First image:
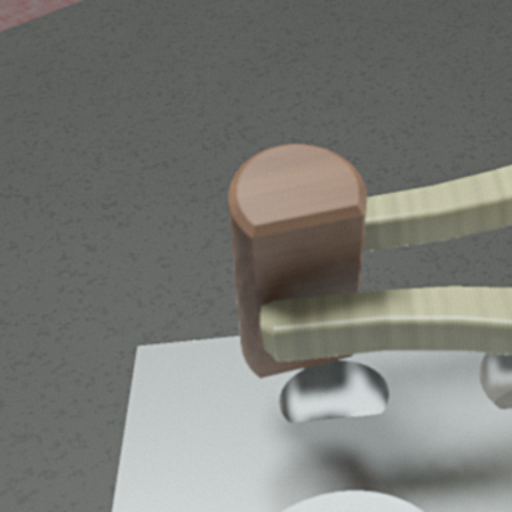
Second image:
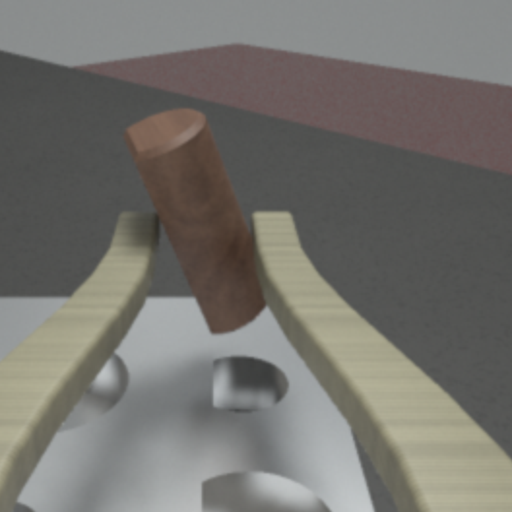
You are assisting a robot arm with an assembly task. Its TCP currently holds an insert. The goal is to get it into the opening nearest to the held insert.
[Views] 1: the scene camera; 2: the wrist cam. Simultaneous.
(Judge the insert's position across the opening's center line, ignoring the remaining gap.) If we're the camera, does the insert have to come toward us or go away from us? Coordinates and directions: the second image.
toward us
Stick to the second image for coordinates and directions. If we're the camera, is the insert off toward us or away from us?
away from us
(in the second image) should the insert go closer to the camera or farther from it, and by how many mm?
closer to the camera, 4.7 mm
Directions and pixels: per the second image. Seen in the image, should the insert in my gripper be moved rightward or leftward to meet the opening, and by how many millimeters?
Rightward, 2.9 mm
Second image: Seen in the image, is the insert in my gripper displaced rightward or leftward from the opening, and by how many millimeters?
Leftward, 2.9 mm
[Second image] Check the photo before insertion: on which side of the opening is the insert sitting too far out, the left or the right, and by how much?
The left, 2.9 mm
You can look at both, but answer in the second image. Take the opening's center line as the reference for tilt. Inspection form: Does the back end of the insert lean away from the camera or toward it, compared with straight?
The back end leans 7° toward the camera.
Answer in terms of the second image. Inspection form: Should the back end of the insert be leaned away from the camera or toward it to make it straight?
The back end should be leaned 7° away from the camera.
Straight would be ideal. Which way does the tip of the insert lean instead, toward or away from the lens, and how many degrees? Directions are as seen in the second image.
Away from the lens, 7°
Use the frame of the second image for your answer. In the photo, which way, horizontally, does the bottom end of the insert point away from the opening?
Right
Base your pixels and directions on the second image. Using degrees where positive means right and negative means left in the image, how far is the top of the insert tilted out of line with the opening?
-19°
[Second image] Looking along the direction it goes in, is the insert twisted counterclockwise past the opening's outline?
Yes.
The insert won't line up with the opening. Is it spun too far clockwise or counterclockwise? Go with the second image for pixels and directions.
It's spun 13° too far counterclockwise.
